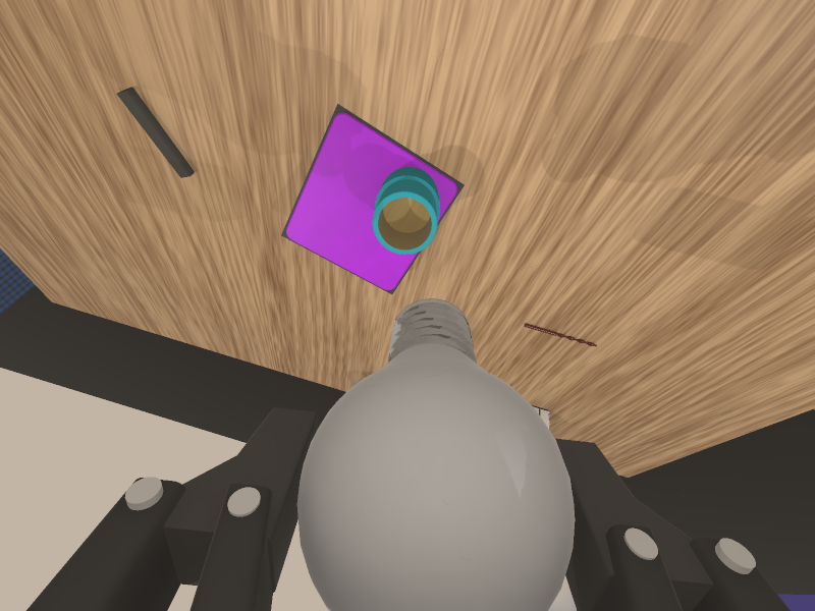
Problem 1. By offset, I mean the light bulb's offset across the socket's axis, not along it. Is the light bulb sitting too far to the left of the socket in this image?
No

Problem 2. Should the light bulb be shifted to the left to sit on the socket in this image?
Yes

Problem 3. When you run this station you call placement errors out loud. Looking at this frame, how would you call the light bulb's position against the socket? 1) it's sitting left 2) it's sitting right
2

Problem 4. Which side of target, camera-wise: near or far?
Far.

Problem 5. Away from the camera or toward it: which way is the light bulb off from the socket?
away

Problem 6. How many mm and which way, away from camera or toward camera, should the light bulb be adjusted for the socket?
9.2 mm toward the camera.
